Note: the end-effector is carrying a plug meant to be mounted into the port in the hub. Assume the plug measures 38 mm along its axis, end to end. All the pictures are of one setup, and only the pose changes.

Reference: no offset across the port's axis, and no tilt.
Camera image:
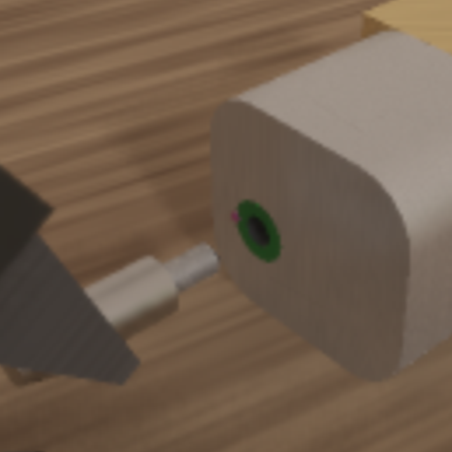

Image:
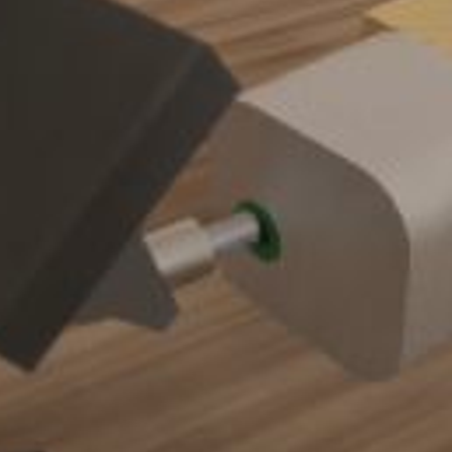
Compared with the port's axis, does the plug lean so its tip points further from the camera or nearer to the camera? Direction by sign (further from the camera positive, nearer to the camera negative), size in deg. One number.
-5
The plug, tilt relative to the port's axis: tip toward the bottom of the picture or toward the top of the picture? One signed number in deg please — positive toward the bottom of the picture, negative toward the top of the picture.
+5

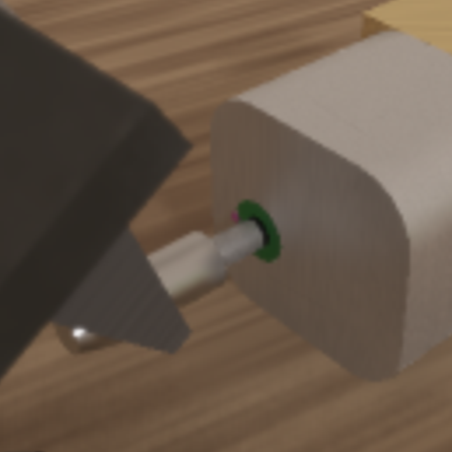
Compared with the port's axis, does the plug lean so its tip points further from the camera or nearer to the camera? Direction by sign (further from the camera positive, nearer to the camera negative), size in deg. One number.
0
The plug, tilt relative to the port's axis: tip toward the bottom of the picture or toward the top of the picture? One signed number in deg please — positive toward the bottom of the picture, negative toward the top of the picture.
0

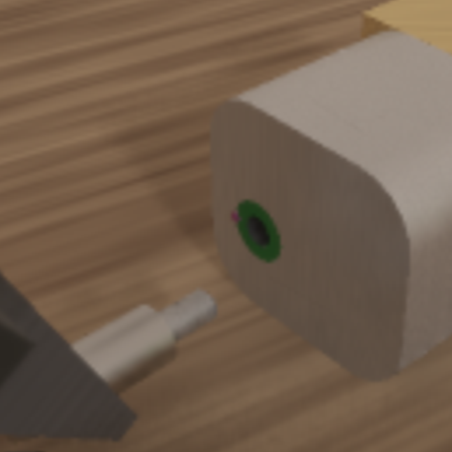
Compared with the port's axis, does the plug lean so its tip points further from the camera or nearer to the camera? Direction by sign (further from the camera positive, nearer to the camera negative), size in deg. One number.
+2
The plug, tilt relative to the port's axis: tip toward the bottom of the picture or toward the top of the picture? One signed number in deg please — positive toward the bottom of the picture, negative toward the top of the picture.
-1

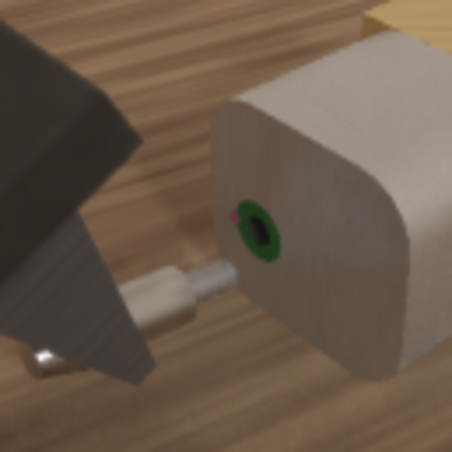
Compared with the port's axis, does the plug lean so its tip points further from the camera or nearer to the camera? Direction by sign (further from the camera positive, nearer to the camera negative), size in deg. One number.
+2
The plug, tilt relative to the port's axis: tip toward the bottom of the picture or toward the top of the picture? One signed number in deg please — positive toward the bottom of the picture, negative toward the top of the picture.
+5

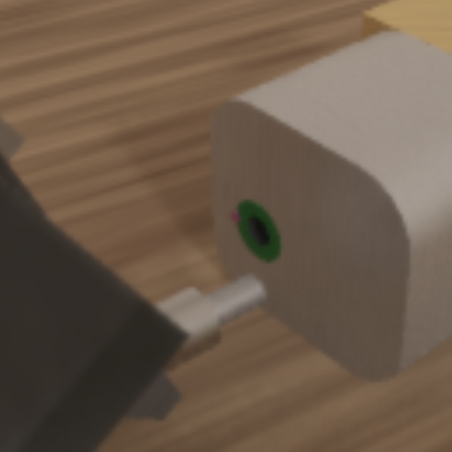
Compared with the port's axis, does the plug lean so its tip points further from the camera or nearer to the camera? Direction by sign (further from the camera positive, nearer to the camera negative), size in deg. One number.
-4
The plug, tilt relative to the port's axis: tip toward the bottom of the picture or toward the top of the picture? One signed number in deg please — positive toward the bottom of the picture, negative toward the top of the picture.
+2

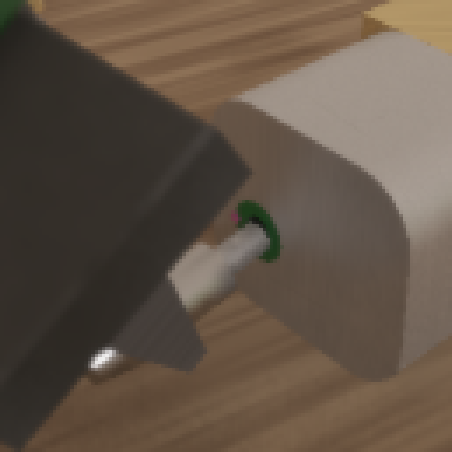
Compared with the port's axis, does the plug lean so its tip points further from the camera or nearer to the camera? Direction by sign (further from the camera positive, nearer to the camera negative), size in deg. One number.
-3
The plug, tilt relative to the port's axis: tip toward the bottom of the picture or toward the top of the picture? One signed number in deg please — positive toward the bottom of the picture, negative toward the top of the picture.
-7

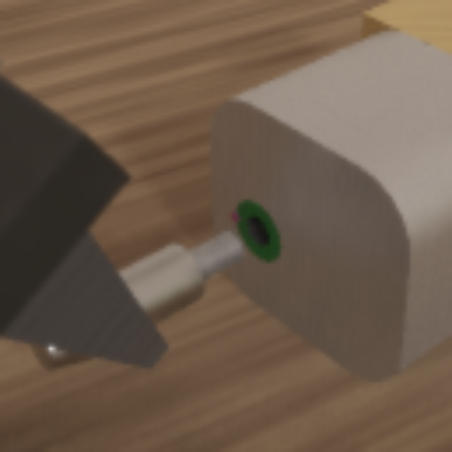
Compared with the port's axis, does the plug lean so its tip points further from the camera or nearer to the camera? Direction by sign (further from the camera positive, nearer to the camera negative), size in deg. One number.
0
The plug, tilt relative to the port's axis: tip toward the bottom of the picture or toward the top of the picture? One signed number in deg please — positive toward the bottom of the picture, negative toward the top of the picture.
0
